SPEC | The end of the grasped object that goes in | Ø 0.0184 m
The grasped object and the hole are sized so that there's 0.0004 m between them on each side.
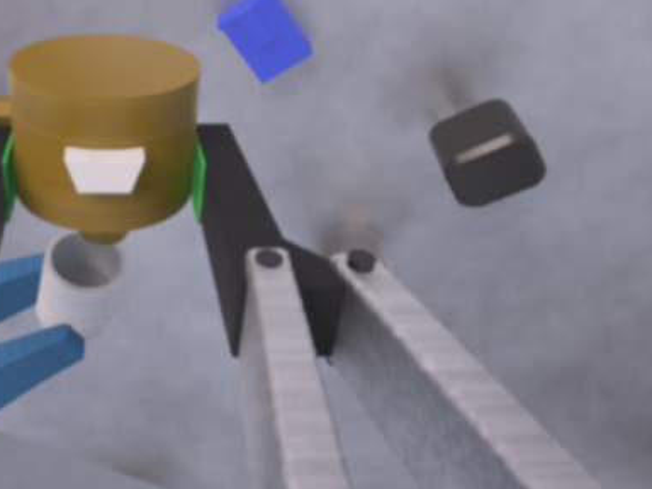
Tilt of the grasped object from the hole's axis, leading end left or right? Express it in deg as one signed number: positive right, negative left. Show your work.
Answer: Leading end at (104, 232)
30 mm back along its center line: (104, 120)
If it were straight, that would be at (126, 139)
The difference has a component of 25.2 px left
At about 4.52 px/mm, that's 25.2 / 4.52 = 5.6 mm
Its tail end leans asin(5.6 / 30) = 11° that way, so its leading end points right
Final answer: 11

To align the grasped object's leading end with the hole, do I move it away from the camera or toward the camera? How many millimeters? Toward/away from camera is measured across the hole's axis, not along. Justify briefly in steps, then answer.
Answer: Leading end at (104, 232), hole at (86, 259)
Gap along the axis ≈ 16.5 mm
Pushed straight in, it lands at (93, 274)
Its miss has a component of 13.3 px toward the camera
Scale that way ≈ 2.91 px/mm
Offset = 13.3 / 2.91 = 4.6 mm
Final answer: 4.6 mm away

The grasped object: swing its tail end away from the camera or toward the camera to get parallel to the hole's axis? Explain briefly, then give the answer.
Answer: Leading end at (104, 232)
30 mm back along its center line: (104, 120)
If it were straight, that would be at (126, 139)
The difference has a component of 17.9 px away from the camera
At about 2.78 px/mm, that's 17.9 / 2.78 = 6.4 mm
Its tail end leans asin(6.4 / 30) = 12° that way, so its leading end points toward the camera
Final answer: Toward

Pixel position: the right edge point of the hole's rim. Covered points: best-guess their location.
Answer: (121, 266)

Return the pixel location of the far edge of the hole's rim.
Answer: (92, 233)

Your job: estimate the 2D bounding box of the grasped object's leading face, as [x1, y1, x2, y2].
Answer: [80, 219, 127, 245]

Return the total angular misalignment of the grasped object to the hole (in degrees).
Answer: 16
